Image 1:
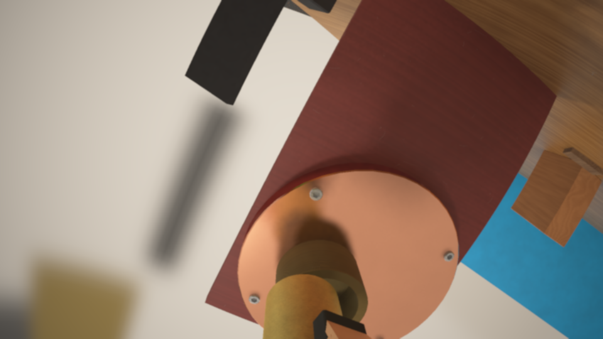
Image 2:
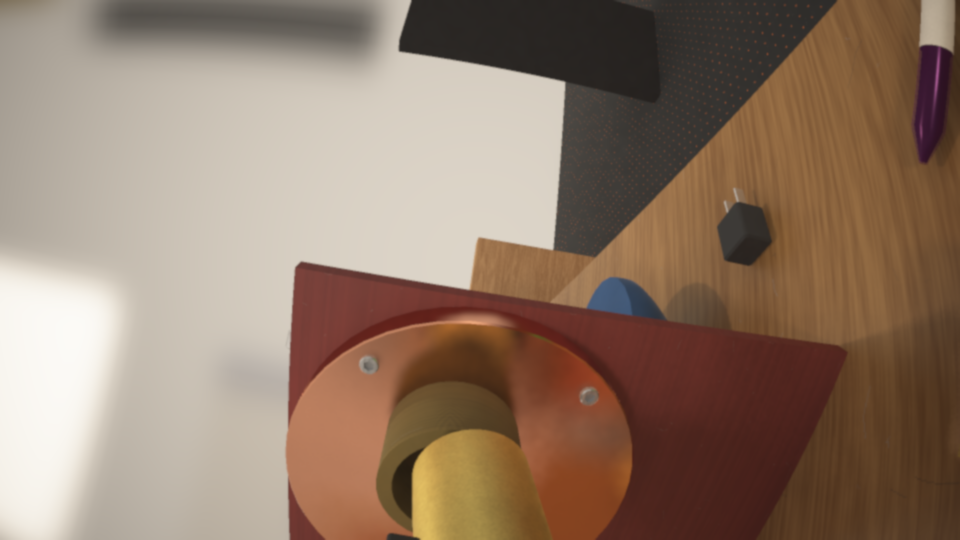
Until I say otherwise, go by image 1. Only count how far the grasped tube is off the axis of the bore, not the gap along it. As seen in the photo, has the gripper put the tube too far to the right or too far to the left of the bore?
It has put it too far to the left.
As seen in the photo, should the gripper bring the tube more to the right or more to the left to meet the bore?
It should bring it more to the right.
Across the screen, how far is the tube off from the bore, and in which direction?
9.1 mm to the left
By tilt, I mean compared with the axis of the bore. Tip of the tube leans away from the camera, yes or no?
Yes
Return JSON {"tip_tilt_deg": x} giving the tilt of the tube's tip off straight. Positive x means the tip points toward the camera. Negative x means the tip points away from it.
{"tip_tilt_deg": -4.6}
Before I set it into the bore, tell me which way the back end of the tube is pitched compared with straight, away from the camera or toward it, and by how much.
Toward the camera by 4.6°
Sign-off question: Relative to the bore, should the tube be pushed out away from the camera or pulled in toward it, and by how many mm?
Out away from the camera, 10.5 mm
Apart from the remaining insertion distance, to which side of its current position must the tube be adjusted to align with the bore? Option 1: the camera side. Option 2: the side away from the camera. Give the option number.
2
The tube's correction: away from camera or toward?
Away from the camera.
